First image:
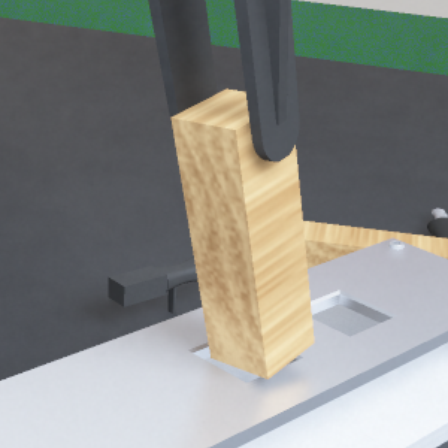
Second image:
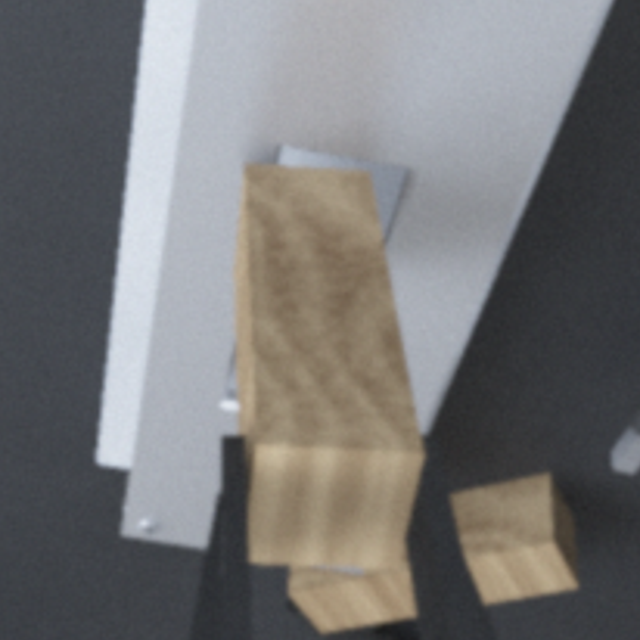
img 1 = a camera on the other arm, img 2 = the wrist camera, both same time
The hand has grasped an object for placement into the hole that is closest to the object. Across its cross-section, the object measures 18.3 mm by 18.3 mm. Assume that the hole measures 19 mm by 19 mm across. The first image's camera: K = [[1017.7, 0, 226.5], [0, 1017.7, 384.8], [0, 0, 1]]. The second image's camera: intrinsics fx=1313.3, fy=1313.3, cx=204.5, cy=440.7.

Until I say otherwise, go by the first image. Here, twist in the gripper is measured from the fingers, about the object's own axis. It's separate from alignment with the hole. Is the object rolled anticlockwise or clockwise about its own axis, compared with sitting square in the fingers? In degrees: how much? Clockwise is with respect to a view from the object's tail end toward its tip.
clockwise, 4 degrees

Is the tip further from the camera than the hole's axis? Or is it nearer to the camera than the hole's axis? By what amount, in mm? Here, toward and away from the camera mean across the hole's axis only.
nearer, 3 mm

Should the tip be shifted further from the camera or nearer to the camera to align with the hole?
further

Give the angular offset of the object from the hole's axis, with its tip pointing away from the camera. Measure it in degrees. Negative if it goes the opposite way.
5

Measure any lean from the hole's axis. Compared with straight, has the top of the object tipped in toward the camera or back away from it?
It has tipped 5 degrees in toward the camera.

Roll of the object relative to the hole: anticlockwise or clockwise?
anticlockwise

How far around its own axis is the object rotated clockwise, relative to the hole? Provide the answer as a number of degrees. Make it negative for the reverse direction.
-4

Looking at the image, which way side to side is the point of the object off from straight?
Right

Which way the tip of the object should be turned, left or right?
It should be turned to the left.

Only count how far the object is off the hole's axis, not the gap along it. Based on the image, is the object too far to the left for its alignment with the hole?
No

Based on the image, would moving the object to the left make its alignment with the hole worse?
No
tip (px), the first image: [262, 350]
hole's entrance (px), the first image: [245, 353]
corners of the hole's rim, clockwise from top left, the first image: [192, 350], [245, 329], [299, 357], [246, 380]
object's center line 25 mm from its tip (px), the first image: [250, 260]
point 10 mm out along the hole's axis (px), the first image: [249, 318]
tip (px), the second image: [299, 221]
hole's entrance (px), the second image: [333, 210]
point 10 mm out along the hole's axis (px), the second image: [329, 256]
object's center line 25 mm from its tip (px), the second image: [310, 320]
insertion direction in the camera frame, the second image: [0.11, -0.78, 0.62]
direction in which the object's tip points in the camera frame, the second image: [0.00, -0.65, 0.76]
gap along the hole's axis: 3 mm
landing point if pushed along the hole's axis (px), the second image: [301, 209]
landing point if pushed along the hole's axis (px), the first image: [261, 360]
